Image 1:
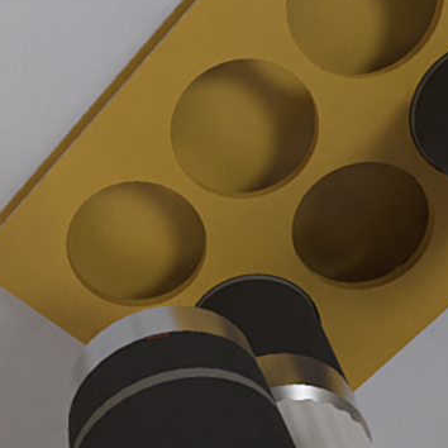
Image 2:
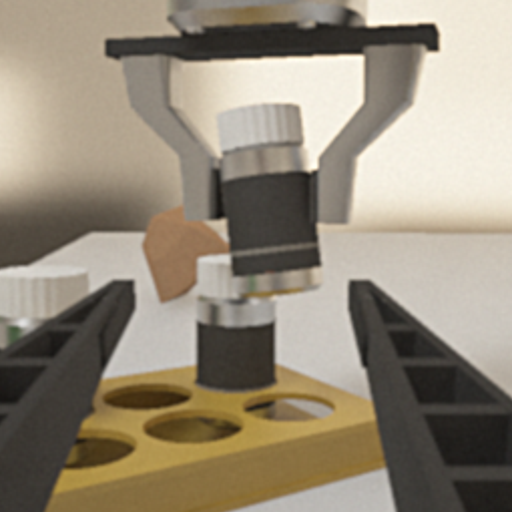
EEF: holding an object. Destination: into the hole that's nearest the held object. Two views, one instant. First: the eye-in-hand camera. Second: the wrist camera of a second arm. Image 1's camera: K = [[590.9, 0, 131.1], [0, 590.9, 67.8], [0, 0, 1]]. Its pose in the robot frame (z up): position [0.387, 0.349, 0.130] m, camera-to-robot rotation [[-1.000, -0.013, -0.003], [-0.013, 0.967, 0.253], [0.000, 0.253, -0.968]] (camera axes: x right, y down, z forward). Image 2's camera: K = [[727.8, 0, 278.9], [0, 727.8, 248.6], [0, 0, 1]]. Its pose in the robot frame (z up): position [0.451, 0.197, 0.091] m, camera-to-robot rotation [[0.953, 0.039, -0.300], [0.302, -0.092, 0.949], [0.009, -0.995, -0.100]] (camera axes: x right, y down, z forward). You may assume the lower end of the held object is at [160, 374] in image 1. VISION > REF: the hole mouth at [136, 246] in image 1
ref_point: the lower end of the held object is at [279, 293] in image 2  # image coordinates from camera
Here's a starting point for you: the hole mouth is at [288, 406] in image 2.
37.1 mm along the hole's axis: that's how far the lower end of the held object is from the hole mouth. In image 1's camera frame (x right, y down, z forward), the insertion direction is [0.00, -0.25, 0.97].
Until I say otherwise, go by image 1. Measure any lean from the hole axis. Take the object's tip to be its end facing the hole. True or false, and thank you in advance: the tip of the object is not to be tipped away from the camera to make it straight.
False
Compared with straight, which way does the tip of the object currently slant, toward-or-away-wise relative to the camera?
Toward the camera
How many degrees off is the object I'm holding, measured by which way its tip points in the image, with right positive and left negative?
-8°
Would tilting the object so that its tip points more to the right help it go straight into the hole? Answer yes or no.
yes
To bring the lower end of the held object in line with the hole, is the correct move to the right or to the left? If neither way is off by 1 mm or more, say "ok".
Left
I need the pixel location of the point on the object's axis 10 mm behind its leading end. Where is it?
[174, 431]
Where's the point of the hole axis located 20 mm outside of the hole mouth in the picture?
[137, 305]
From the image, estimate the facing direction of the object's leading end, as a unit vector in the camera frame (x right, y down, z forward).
[-0.15, -0.31, 0.94]
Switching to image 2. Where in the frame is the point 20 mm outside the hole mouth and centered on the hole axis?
[289, 346]
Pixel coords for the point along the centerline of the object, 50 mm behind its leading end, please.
[261, 139]
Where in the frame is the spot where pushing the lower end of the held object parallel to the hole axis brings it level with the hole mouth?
[278, 405]
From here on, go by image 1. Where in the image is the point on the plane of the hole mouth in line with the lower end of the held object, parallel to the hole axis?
[152, 245]
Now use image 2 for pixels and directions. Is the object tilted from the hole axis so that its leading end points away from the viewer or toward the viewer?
Toward
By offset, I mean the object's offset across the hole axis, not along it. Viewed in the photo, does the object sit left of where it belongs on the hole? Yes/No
Yes
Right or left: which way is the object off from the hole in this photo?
It's off to the left.
